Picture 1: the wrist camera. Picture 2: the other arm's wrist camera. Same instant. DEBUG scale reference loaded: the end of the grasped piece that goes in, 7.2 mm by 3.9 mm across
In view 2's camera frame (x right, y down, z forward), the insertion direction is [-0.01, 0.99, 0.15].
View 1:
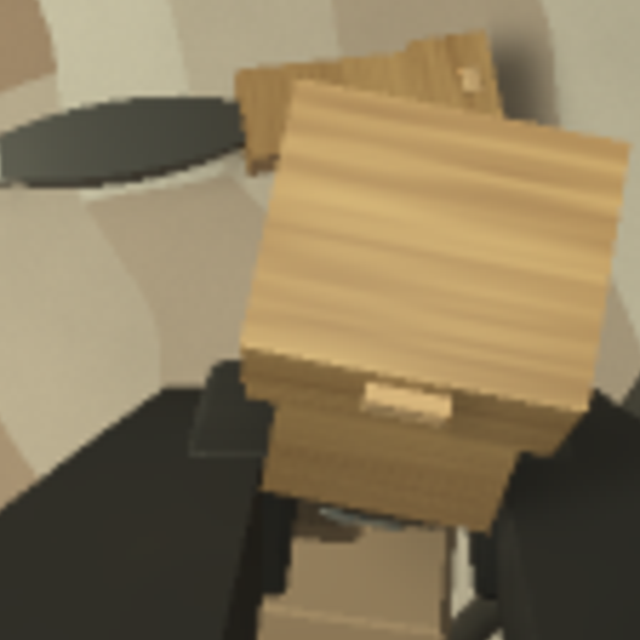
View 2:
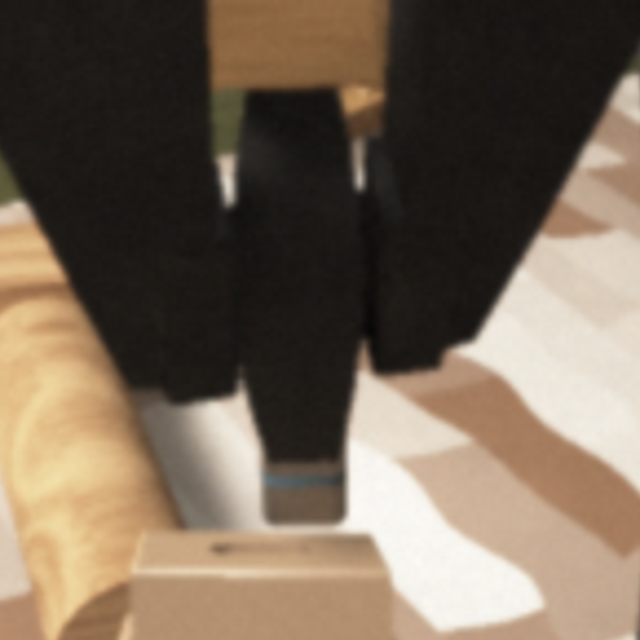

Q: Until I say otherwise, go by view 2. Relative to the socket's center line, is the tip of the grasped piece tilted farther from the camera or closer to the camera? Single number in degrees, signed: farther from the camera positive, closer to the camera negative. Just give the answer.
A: +24

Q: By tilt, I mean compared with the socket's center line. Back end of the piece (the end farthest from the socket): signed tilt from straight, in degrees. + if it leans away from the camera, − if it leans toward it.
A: -24°

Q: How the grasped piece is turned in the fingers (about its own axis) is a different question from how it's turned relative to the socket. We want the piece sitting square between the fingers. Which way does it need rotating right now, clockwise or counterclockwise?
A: It needs rotating counterclockwise, by 10°.

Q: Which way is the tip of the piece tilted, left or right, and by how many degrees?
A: Right, 2 degrees

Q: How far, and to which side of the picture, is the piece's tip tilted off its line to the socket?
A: 2° to the right

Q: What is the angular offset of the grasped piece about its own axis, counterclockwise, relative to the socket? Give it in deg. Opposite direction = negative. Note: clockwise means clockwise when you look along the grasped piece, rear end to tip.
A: -4
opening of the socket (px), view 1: [312, 510]
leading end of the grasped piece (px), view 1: [368, 499]
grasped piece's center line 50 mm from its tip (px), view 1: [407, 360]
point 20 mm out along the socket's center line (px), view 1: [348, 354]
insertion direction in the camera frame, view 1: [-0.12, 0.66, 0.74]
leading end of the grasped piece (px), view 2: [305, 515]
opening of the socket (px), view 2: [259, 549]
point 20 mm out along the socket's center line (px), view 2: [261, 306]
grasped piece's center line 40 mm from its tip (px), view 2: [290, 43]
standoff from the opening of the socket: 2.9 mm
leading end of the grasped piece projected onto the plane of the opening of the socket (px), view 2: [304, 549]
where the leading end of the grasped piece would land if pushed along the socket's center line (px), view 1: [363, 519]
